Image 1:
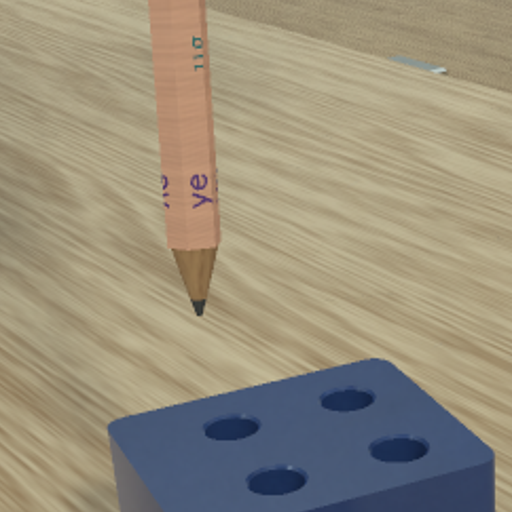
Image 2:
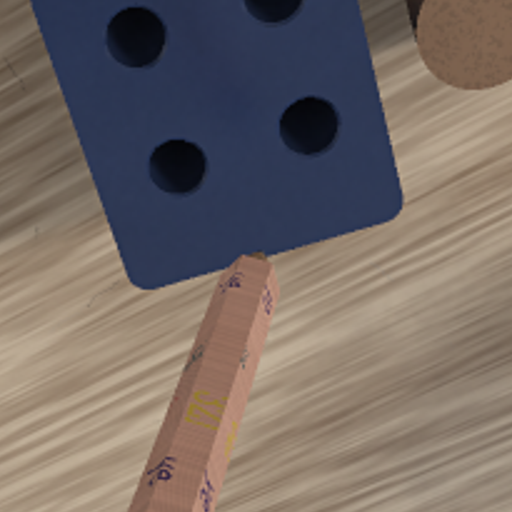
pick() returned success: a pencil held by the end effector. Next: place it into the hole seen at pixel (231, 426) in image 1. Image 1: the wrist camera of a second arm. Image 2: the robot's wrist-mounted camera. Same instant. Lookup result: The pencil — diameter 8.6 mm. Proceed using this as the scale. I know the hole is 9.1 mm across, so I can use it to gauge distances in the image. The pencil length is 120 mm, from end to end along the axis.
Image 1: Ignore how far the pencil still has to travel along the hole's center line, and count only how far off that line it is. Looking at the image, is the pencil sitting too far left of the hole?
Yes

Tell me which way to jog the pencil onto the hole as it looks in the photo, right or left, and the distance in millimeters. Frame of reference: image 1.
Right, 3.1 millimeters

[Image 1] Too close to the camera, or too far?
Too close.

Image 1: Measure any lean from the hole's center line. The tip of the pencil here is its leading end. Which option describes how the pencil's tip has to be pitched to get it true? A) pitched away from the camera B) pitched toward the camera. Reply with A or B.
A

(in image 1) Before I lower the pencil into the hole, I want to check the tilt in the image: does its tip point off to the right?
No
